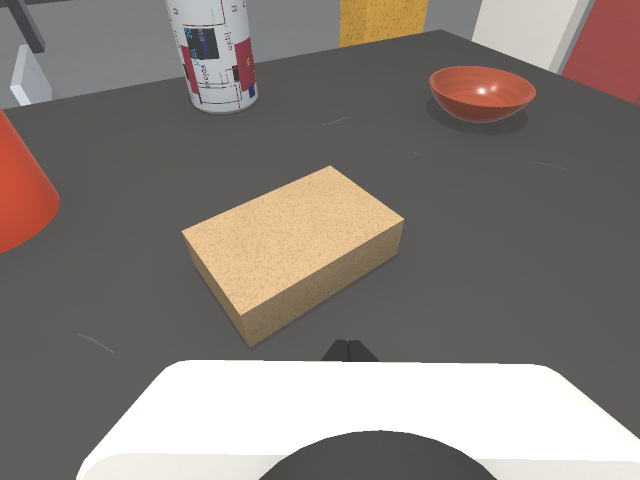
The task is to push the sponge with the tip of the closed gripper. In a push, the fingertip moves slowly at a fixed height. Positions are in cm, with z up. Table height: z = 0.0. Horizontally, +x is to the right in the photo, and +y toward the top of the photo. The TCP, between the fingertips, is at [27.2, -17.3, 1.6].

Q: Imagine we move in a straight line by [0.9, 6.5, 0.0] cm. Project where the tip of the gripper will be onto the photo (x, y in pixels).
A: [357, 239]

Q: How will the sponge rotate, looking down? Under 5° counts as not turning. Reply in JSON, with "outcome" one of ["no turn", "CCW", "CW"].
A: {"outcome": "CCW"}

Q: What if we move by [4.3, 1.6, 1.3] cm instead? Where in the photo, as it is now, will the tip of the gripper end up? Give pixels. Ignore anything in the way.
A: [442, 297]
